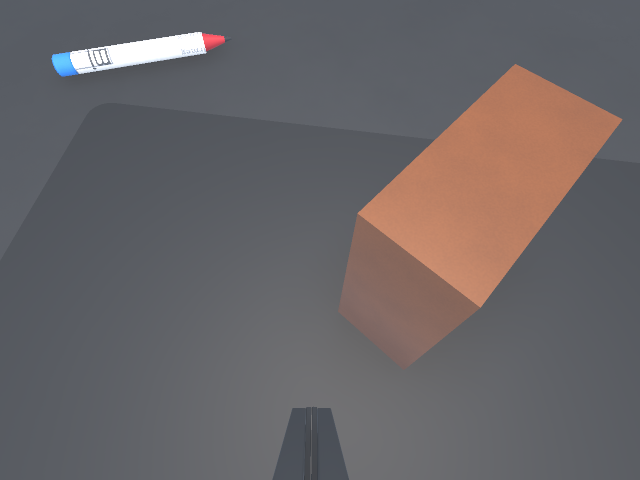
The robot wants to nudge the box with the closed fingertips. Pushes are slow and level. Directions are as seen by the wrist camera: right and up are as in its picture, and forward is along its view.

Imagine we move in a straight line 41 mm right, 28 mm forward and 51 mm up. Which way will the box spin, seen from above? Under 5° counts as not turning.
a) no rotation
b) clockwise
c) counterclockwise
a

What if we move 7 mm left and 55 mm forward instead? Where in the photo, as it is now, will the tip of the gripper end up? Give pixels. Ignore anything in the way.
(299, 363)

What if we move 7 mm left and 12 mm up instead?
(287, 382)

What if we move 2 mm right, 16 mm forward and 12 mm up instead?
(318, 366)

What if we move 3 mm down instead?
(311, 434)

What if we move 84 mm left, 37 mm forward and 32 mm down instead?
(101, 459)
